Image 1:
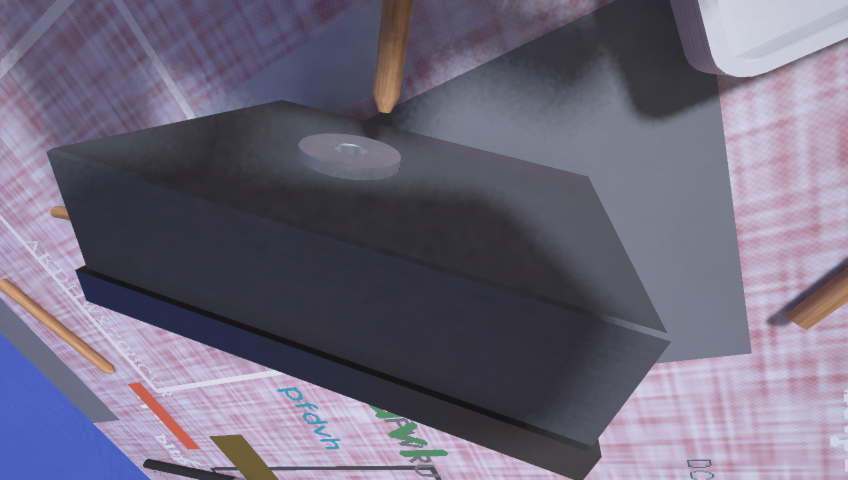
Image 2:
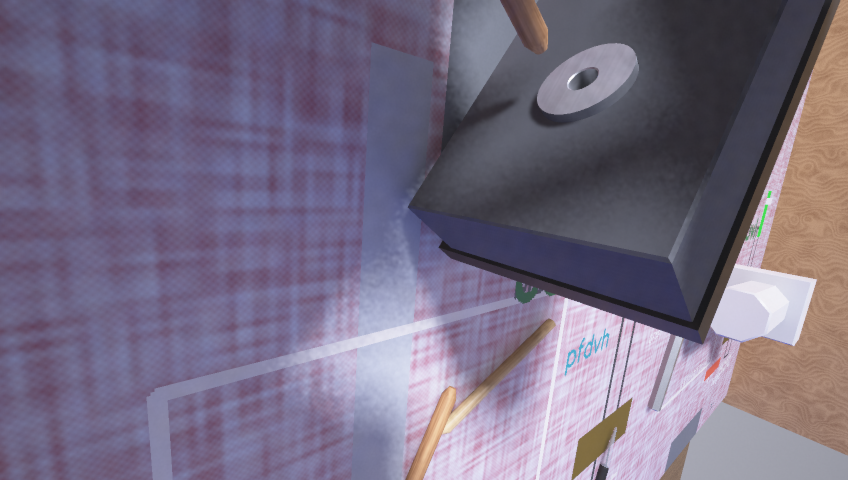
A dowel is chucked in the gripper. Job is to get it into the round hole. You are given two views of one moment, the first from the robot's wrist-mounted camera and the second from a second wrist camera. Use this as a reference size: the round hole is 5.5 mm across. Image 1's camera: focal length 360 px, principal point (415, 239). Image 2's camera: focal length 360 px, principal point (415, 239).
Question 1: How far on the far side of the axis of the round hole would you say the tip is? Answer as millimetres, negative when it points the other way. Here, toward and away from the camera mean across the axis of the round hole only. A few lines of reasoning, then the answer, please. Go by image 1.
Image 1: tip at (384, 111), round hole at (351, 149)
Image 2: tip at (541, 50), round hole at (582, 78)
Let g be the gap along the axis, d the offset away from image 1's camera, and s the offset to the right in image 1
s ≈ 5.2 mm
In image 1 it looks 7.8 mm out along the axis: 0.95 g + 0.31 d - 0.01 s = 7.8
In image 2 it looks -4.7 mm across the axis (right is positive): -0.96 d + 0.26 s = -4.7
Solving: g = 6.2 mm, d = 6.3 mm
=> 6.3

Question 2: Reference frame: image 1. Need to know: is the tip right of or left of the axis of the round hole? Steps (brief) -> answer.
Tip at (384, 111), round hole at (351, 149)
Gap along the axis ≈ 6.2 mm
Pushed straight in, it lands at (380, 143)
Its miss has a component of 27.9 px right
Scale that way ≈ 5.32 px/mm
Offset = 27.9 / 5.32 = 5.2 mm
=> Right

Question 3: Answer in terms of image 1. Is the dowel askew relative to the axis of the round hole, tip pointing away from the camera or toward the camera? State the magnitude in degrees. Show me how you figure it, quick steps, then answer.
If it were straight, the dowel would be seen about 78° from end-on
It's seen about 79° from end-on
Its tail end leans 79 - 78 = 1° away from the camera, so its tip points toward the camera
=> Toward, 1°

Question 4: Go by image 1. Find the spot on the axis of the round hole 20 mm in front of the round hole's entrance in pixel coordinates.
(362, 22)

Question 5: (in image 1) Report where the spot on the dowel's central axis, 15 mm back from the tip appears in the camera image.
(395, 20)

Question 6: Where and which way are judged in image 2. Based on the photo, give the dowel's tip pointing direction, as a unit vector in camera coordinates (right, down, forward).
[0.62, 0.51, 0.60]

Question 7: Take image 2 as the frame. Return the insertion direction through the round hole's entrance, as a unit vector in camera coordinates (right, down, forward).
[0.60, 0.51, 0.61]

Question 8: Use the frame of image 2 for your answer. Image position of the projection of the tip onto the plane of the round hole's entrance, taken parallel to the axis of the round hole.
(553, 74)

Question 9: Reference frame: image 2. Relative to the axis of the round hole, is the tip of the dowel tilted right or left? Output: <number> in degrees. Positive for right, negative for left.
1

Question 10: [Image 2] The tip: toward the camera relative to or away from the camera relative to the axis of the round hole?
Away

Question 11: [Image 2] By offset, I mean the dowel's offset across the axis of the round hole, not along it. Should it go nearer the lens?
Yes
